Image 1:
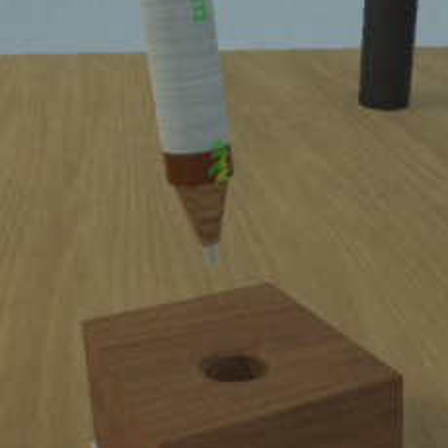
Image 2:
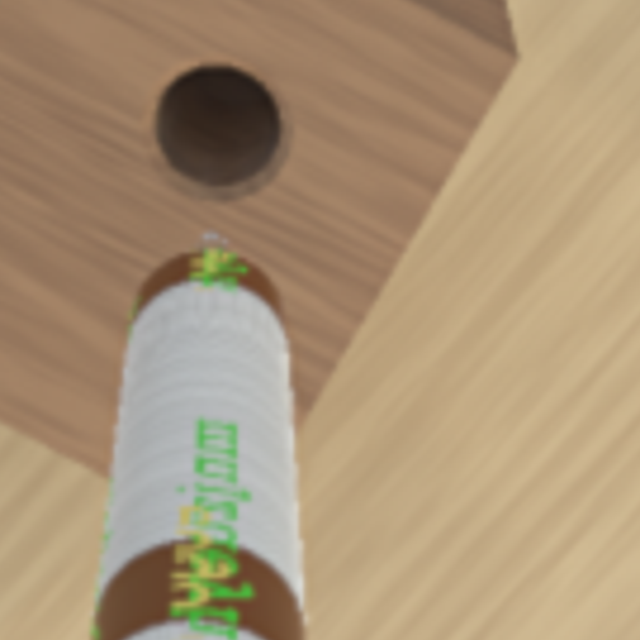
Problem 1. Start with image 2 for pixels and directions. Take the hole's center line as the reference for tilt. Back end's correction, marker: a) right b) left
b

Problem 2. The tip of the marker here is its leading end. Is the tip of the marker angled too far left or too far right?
Too far left

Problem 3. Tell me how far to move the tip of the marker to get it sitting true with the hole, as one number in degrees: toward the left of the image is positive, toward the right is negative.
-4.9°

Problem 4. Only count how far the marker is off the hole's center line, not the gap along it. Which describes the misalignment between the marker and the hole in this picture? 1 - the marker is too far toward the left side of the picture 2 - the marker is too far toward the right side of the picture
2

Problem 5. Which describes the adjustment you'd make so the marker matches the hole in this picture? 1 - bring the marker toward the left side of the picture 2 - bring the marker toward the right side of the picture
1

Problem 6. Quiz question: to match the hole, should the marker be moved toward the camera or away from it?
Toward it
